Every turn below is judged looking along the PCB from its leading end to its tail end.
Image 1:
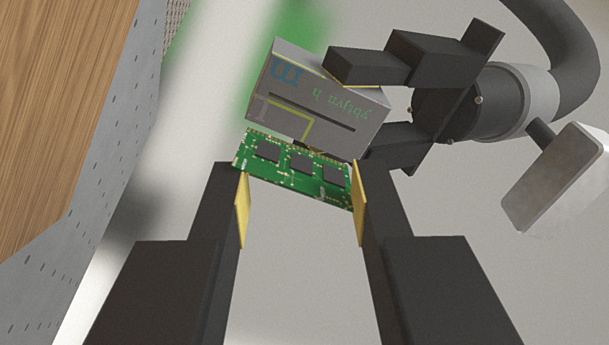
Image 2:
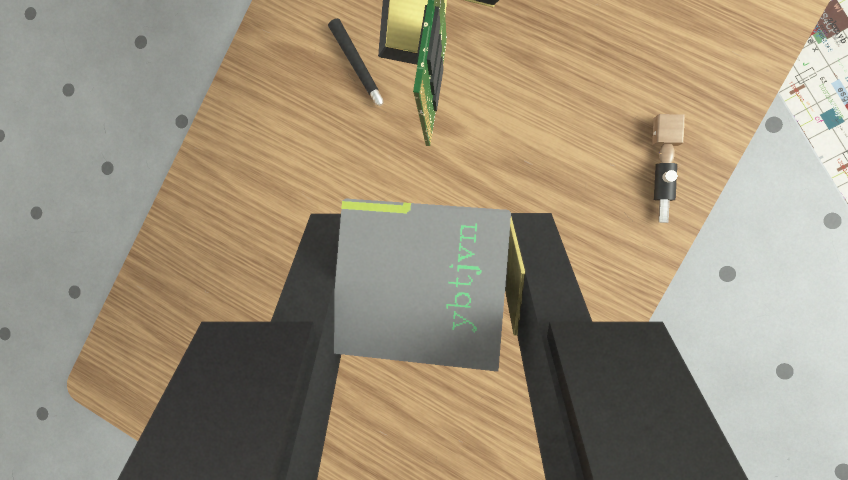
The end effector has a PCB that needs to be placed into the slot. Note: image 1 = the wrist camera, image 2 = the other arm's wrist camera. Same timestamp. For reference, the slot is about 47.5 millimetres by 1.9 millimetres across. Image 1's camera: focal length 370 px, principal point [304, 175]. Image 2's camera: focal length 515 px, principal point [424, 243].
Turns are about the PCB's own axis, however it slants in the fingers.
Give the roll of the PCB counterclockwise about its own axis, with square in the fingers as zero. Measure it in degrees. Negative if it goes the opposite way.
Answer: 23
